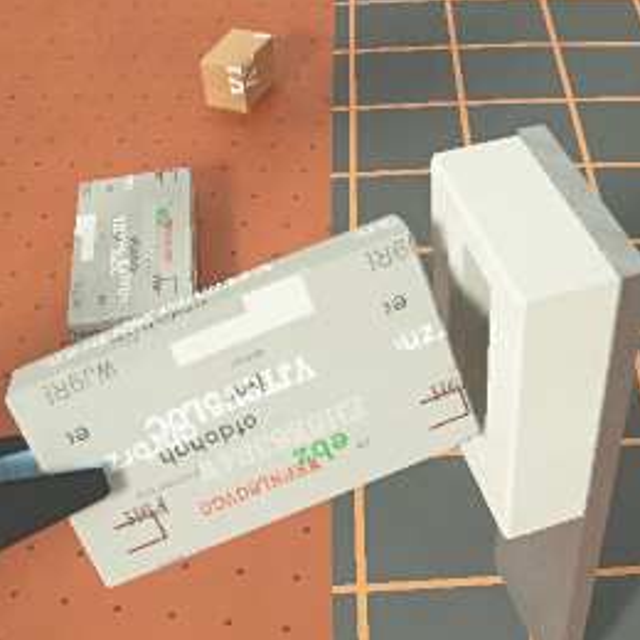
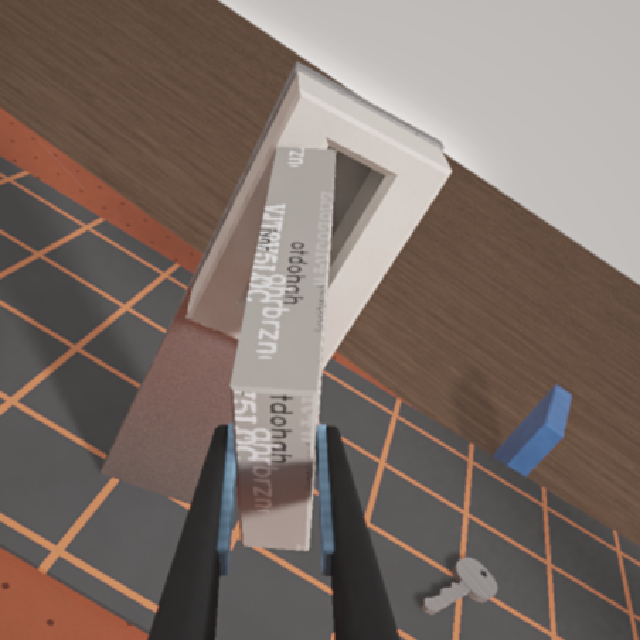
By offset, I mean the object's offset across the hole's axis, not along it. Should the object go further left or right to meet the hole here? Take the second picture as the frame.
right

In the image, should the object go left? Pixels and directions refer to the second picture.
No

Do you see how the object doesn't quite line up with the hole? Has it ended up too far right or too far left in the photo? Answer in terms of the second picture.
It's ended up too far left.

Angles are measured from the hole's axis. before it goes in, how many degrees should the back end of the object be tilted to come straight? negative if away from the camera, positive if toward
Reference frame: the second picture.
+8°

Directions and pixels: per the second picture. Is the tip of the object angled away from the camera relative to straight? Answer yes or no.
no

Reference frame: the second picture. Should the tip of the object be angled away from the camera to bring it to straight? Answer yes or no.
yes

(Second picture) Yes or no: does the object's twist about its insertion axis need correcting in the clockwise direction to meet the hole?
Yes

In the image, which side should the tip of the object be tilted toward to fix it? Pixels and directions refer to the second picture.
Left

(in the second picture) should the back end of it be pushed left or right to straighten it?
right

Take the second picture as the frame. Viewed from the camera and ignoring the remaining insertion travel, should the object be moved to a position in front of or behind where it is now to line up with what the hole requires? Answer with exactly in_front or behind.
behind

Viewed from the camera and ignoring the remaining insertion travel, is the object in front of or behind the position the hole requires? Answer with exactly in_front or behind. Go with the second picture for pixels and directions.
in_front

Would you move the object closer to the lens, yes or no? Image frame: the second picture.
No
